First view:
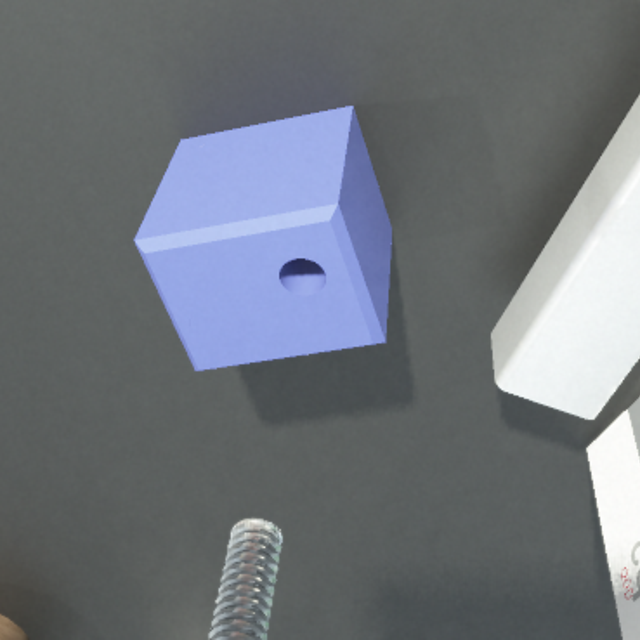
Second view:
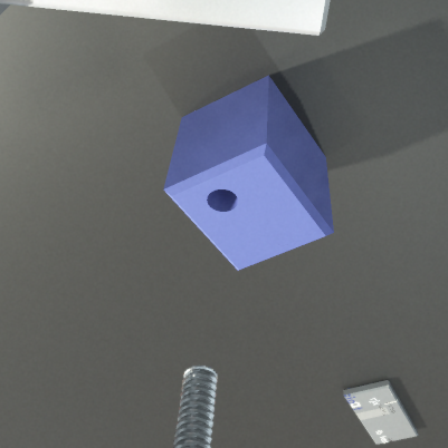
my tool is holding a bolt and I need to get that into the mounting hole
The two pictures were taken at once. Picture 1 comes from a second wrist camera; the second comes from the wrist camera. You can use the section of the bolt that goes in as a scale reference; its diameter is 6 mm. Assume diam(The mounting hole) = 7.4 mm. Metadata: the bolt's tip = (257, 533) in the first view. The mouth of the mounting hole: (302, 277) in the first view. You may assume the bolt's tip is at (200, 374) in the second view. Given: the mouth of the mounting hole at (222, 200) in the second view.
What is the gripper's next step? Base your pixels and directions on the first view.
It's lined up and straight, so guide it straight in.
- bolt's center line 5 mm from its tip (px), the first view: (248, 579)
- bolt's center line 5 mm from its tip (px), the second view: (197, 404)
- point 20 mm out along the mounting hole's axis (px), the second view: (213, 272)
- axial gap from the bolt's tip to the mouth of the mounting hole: 41 mm
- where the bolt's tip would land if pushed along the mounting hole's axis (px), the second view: (222, 199)
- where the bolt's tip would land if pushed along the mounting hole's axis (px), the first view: (304, 277)
